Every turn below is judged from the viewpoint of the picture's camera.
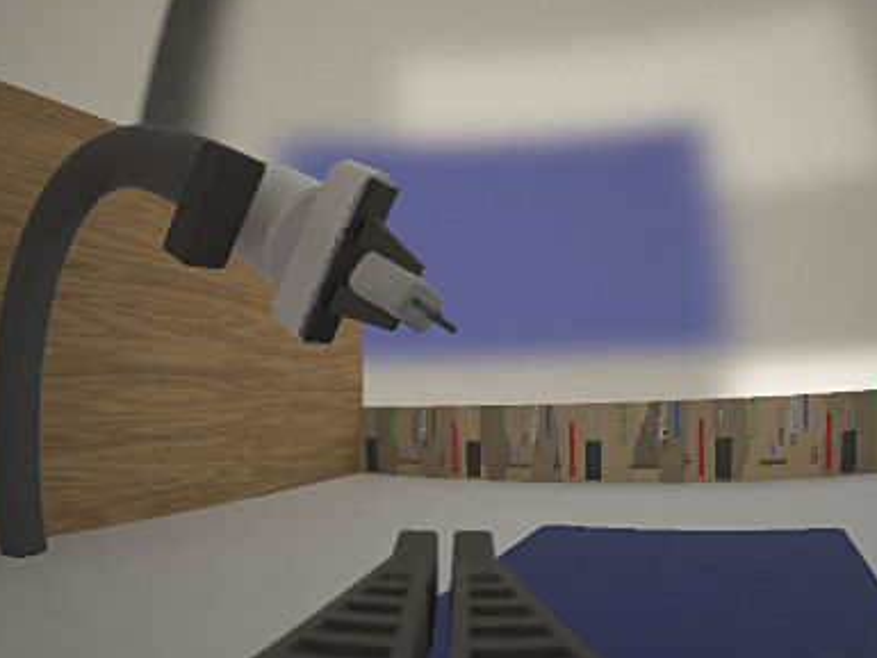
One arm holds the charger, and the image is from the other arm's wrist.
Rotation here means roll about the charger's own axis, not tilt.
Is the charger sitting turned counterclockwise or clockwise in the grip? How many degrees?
16° clockwise
